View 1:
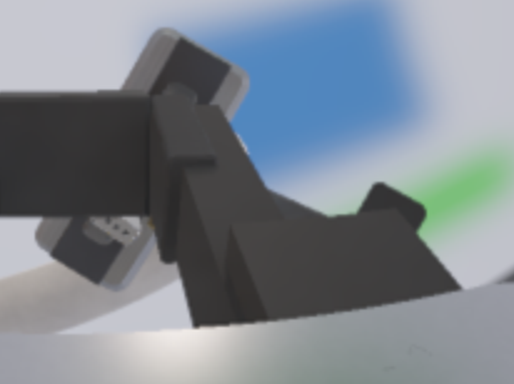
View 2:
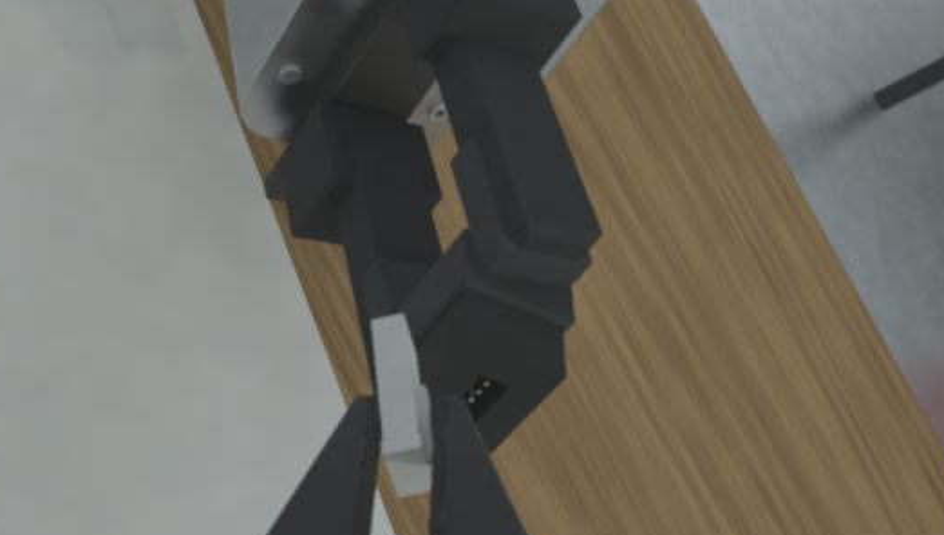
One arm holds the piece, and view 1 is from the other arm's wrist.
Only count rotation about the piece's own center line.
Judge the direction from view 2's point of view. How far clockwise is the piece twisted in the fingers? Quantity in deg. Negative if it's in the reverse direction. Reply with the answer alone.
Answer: -8

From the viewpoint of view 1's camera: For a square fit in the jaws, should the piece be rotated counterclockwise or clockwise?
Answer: Counterclockwise

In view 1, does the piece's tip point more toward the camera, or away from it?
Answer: Toward

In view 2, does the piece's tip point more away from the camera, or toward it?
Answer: Away
